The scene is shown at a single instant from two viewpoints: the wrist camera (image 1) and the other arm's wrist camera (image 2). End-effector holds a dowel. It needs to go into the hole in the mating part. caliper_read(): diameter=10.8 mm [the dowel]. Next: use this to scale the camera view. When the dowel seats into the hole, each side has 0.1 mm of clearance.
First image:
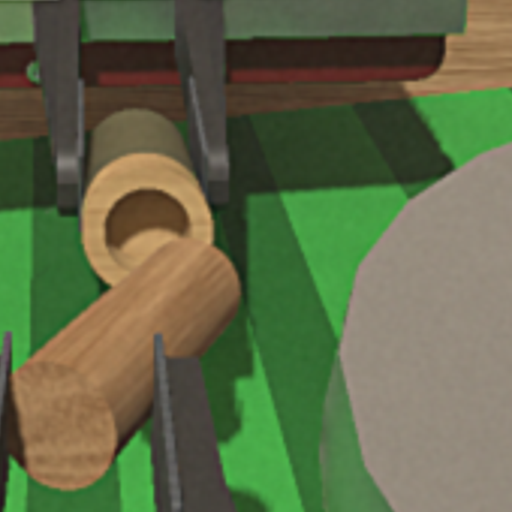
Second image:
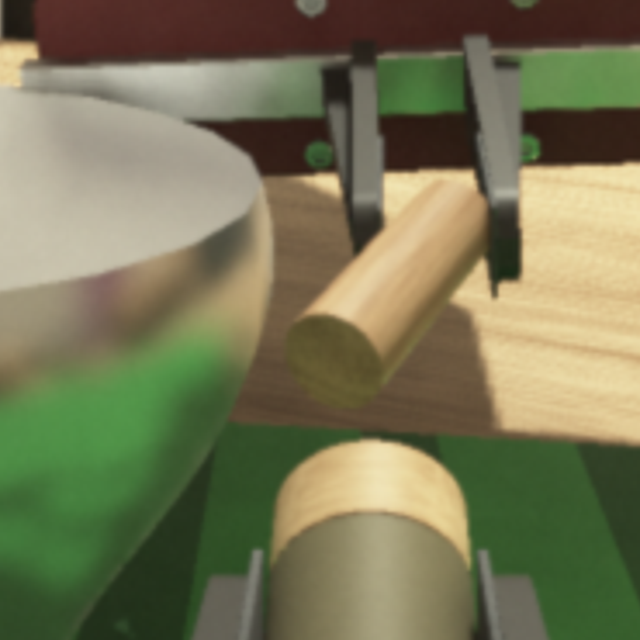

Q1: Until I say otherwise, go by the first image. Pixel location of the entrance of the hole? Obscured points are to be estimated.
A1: [147, 231]
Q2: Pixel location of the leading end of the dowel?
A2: [191, 287]
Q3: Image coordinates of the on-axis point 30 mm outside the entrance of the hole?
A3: [160, 314]
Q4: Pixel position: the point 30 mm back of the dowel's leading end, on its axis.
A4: [73, 406]
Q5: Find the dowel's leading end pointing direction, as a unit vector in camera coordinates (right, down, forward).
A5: [0.39, -0.10, 0.92]
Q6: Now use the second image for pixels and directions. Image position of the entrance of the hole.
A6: [370, 518]
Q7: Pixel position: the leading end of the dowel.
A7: [332, 361]
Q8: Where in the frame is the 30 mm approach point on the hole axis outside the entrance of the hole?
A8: [370, 324]
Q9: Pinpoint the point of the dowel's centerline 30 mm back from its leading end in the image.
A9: [442, 234]
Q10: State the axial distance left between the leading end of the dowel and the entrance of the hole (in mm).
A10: 22.8 mm
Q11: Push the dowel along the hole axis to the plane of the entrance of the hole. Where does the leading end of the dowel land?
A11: [326, 515]
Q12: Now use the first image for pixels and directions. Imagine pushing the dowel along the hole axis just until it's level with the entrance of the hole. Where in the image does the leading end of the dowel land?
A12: [177, 228]
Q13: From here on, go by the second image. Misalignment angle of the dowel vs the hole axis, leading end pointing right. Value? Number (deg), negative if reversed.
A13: -24
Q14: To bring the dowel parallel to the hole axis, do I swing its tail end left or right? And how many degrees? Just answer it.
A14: left, 24°
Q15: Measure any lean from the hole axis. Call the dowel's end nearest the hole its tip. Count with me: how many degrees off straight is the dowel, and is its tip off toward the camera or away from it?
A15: 2 degrees, toward the camera.
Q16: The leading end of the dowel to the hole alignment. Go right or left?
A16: right
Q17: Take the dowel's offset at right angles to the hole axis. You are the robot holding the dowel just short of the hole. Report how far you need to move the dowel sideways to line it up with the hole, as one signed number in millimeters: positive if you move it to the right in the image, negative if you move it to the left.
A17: +3.7 mm
